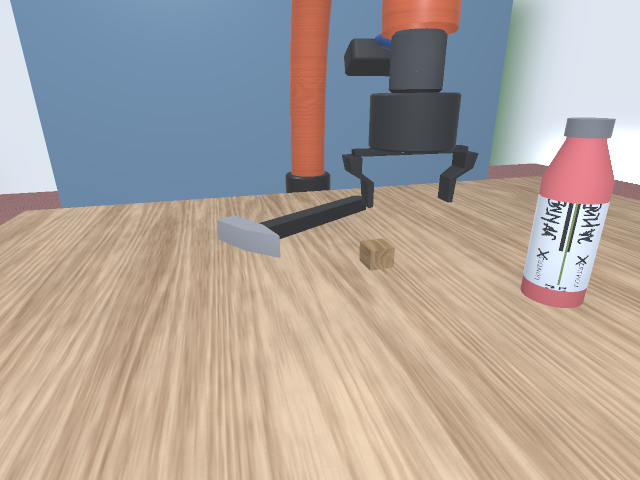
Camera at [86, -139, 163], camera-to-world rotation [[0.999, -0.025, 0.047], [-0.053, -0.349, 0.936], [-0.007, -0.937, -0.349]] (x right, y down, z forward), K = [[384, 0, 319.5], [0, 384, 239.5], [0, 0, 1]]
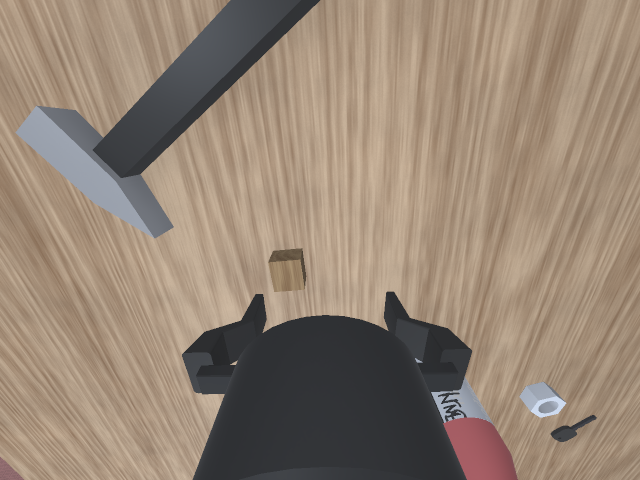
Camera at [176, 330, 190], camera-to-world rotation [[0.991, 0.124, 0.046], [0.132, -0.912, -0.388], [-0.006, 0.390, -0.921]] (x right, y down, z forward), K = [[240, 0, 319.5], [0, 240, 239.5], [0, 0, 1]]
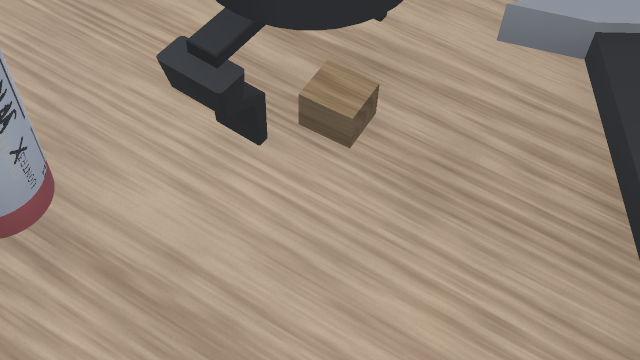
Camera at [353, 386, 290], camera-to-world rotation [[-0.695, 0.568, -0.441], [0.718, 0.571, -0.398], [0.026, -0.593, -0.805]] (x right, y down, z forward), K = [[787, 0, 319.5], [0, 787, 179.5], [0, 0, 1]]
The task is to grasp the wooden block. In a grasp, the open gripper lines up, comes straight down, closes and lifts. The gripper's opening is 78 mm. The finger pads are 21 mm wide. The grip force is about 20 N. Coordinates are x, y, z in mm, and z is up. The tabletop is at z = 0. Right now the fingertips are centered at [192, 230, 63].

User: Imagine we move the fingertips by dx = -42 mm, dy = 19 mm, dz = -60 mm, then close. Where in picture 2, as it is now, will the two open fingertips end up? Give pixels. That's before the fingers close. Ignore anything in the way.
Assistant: [231, 237] and [324, 235]

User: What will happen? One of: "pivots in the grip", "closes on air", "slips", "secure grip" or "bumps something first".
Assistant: closes on air

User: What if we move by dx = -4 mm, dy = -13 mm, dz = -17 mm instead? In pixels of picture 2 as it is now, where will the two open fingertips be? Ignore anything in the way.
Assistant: [263, 305] and [369, 303]

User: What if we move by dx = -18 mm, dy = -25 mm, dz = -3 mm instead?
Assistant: [239, 330] and [350, 328]

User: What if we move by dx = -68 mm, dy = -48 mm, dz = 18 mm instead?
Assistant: [150, 373] and [270, 371]
